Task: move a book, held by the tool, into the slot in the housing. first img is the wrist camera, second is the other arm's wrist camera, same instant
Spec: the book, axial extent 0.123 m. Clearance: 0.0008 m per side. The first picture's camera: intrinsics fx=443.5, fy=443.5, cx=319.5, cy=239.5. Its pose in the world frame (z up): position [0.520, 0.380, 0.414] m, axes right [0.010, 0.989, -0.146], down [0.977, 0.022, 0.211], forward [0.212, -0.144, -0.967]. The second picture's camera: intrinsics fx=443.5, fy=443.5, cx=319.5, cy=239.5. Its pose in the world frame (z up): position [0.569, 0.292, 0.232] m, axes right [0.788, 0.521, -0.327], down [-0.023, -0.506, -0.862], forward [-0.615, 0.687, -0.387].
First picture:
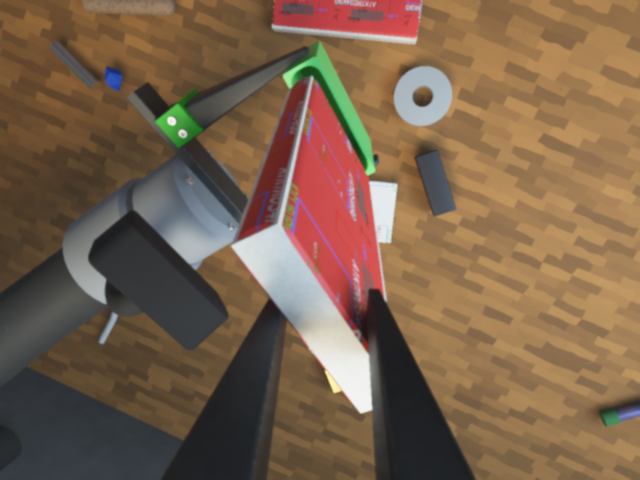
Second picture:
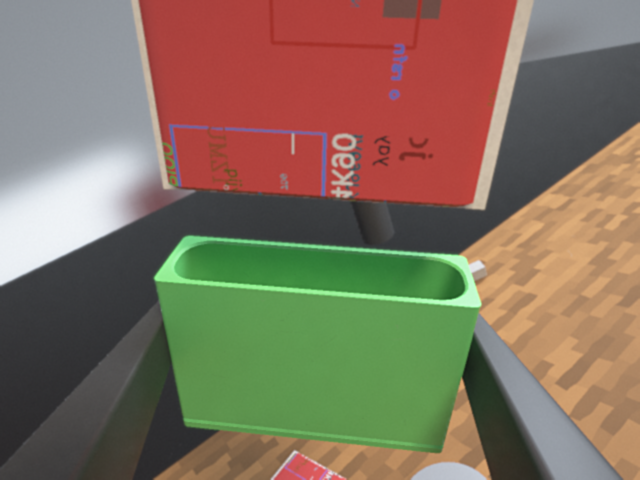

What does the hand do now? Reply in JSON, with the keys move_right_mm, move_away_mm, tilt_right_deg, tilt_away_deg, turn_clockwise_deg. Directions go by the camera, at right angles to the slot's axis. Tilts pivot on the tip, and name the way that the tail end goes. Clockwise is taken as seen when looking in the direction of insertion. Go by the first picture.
{"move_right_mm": -0.5, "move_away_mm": 0.3, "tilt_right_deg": 0, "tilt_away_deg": 0, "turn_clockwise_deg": 0}
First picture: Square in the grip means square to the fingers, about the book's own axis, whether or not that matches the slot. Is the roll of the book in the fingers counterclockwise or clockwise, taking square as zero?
Counterclockwise
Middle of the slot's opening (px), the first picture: [331, 126]
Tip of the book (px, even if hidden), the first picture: [332, 138]
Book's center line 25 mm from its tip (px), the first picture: [331, 159]
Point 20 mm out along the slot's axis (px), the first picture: [330, 140]
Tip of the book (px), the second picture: [319, 186]
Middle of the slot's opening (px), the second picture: [317, 267]
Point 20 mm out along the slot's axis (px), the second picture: [319, 179]
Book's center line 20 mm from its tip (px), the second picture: [322, 76]
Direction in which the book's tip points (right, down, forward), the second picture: [-0.02, 0.86, 0.51]
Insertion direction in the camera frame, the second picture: [-0.02, 0.86, 0.51]
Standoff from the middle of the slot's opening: 18.3 mm
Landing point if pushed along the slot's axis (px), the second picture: [317, 266]
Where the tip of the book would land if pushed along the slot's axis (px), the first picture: [332, 125]
